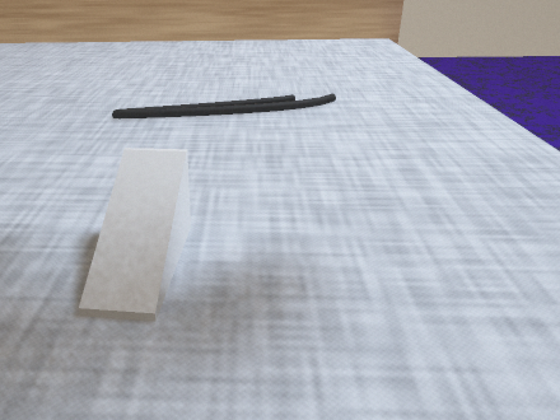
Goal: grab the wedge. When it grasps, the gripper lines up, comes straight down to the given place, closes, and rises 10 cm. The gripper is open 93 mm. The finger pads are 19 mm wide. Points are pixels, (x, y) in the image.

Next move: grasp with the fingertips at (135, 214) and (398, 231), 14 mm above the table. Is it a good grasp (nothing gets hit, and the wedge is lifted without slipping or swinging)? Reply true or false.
false
